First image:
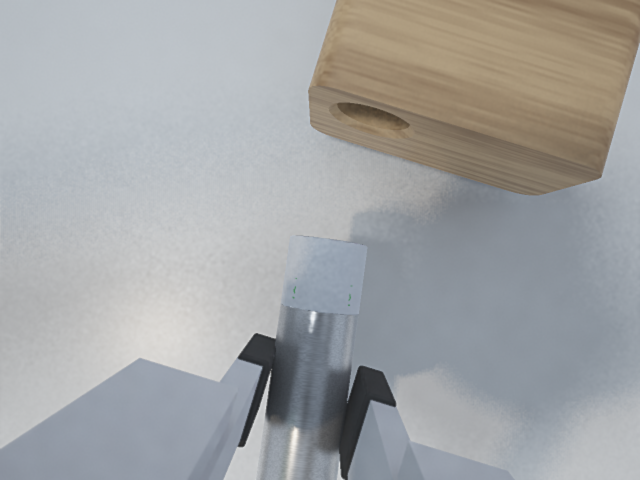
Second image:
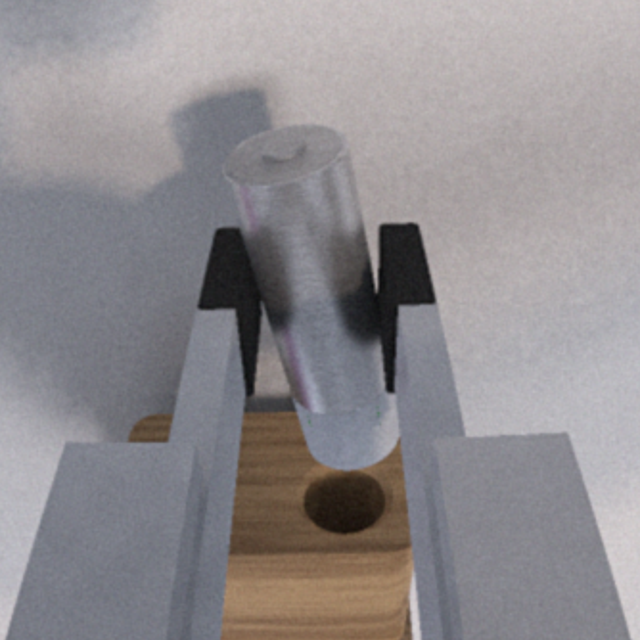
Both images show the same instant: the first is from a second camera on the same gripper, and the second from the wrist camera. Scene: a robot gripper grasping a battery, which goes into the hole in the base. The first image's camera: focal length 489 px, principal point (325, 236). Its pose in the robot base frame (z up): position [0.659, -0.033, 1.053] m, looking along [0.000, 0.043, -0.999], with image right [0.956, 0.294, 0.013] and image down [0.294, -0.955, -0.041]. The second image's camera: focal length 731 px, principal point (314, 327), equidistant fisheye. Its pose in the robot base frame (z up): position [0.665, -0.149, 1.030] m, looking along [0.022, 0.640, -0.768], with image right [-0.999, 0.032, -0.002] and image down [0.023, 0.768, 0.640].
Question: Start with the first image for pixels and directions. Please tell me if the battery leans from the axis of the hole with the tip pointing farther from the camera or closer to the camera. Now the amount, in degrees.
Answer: 1.1° farther

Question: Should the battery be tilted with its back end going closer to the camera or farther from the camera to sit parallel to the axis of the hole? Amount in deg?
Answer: 1.1° farther

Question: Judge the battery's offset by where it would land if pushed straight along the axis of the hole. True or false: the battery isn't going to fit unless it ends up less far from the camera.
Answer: False

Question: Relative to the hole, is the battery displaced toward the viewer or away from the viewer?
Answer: Toward the viewer

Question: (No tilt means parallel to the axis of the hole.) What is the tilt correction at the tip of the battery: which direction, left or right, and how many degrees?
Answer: Right, 9.3°
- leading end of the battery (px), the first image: (328, 240)
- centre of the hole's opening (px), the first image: (371, 121)
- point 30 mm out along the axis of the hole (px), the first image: (341, 218)
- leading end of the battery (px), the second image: (353, 433)
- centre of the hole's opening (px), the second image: (344, 496)
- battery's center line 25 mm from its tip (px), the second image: (333, 352)
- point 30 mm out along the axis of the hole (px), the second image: (344, 420)
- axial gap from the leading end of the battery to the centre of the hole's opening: 3.76 cm
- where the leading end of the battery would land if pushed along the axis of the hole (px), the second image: (352, 529)
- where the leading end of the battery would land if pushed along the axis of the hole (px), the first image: (369, 108)
